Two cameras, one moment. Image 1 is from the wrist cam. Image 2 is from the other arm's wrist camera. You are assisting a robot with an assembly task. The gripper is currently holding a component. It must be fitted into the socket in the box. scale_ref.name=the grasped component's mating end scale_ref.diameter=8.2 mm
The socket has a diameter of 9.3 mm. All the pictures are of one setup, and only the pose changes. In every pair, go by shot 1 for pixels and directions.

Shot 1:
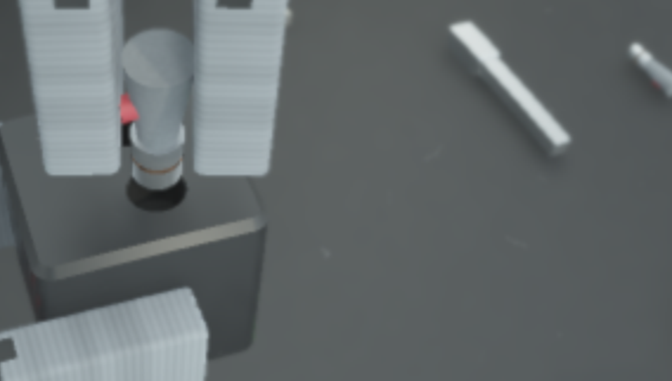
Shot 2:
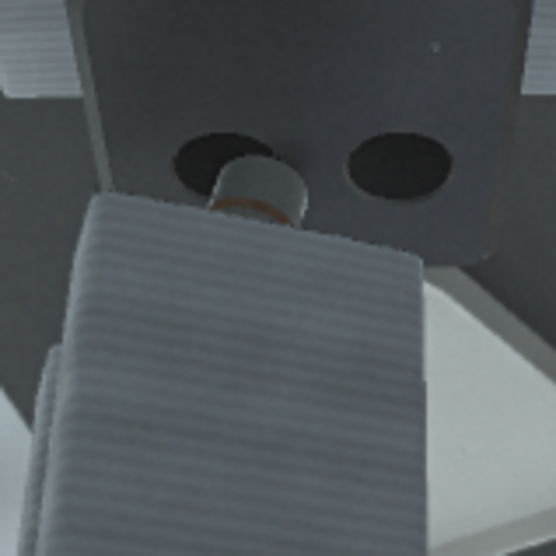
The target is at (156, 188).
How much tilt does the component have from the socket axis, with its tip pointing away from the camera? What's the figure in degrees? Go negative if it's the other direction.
12
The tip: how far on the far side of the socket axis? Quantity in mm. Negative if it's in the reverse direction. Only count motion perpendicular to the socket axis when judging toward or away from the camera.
3.5
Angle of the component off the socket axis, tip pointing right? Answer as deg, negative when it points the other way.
-2
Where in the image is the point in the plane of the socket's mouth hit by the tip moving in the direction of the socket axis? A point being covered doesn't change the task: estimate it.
(156, 173)

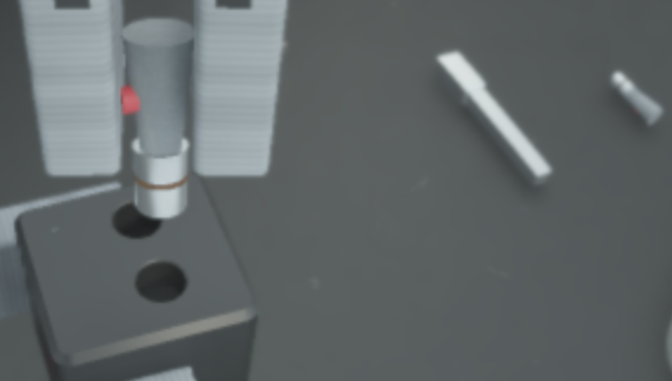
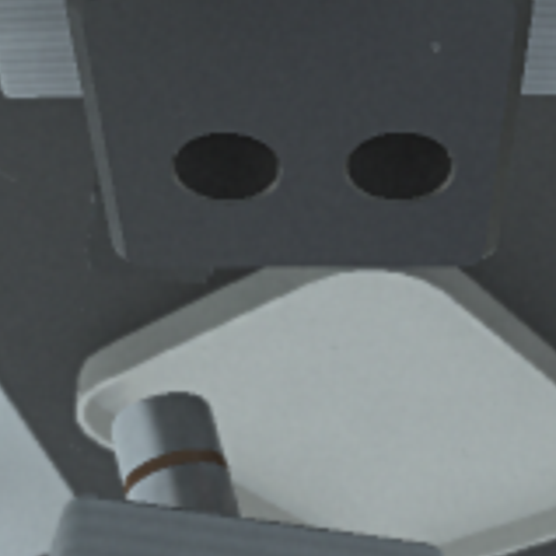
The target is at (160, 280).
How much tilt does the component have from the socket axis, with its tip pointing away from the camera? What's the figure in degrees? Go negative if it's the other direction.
-17
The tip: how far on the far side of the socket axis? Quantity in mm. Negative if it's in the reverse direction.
-4.2
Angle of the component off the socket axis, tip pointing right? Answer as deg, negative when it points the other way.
0
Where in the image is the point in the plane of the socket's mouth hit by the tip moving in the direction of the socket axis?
(161, 299)

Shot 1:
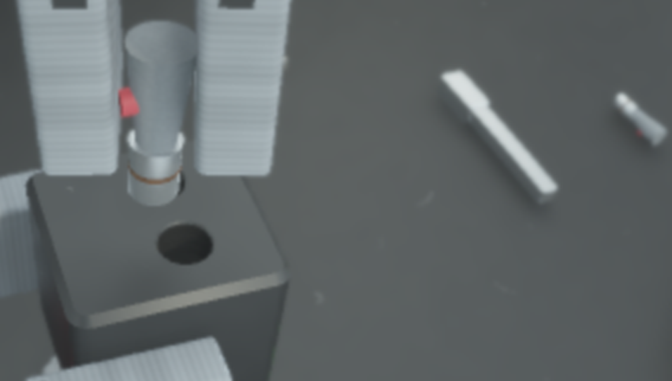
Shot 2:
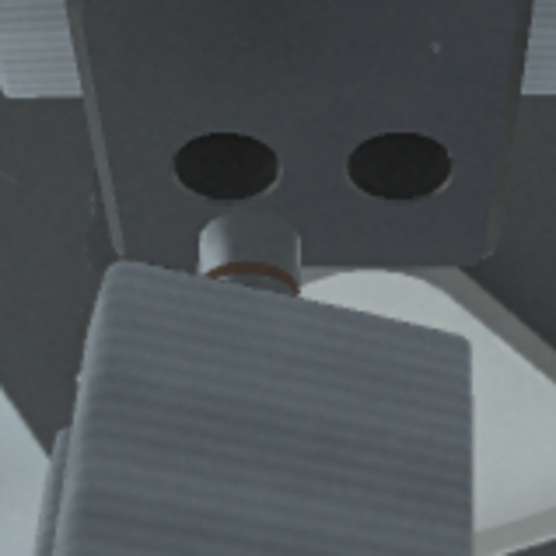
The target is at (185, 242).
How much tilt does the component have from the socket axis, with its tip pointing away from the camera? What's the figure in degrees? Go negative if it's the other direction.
0
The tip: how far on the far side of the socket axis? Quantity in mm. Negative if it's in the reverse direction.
1.0
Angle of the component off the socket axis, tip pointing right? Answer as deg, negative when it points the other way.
-2
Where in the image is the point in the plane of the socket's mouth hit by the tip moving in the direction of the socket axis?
(152, 236)
